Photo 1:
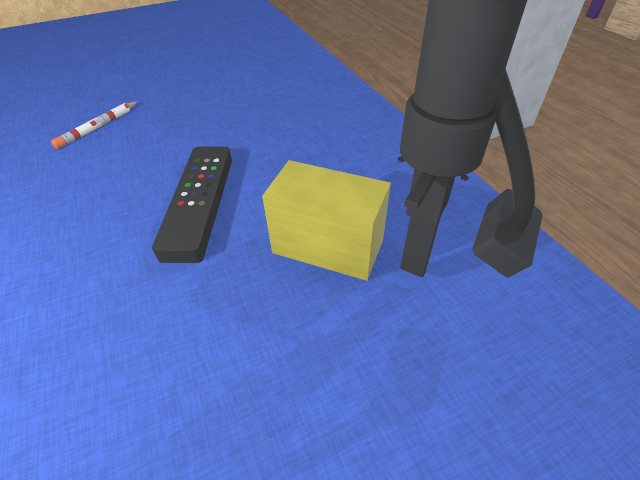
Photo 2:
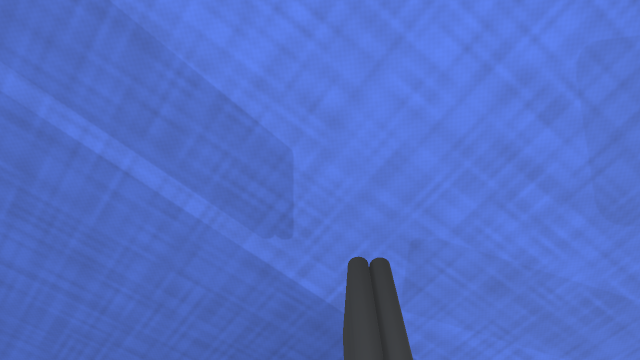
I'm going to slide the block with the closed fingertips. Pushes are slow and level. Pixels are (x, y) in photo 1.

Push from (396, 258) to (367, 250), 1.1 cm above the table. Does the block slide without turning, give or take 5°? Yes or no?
Yes
